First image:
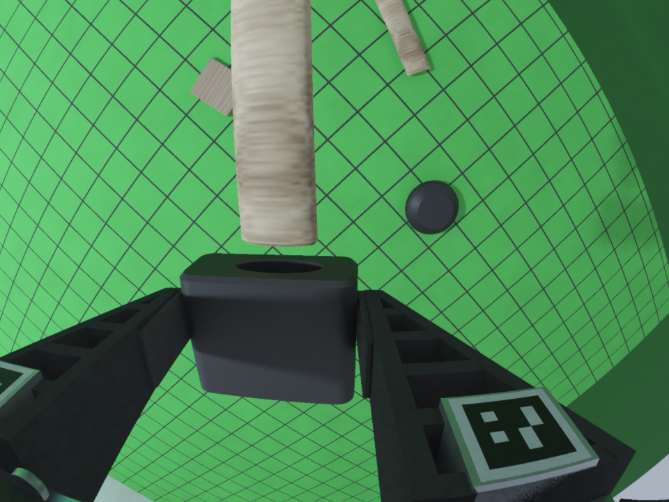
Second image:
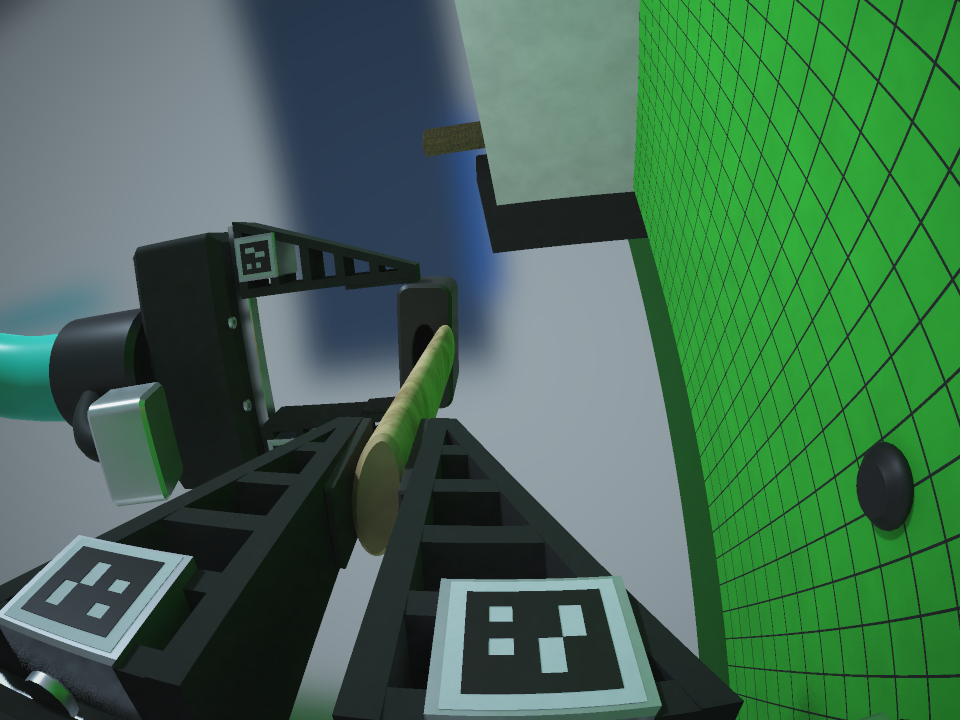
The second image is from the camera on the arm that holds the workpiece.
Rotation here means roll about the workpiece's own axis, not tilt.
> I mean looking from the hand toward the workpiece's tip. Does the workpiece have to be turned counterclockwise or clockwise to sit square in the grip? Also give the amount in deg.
Counterclockwise, 8.5 deg
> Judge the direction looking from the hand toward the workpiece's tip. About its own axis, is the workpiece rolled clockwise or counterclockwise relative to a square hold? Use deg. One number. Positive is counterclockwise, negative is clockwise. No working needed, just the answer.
-8.5
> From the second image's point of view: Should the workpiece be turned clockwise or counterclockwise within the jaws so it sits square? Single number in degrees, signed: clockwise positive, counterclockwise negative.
-8.5
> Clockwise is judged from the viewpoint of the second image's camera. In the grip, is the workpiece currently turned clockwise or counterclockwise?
Clockwise
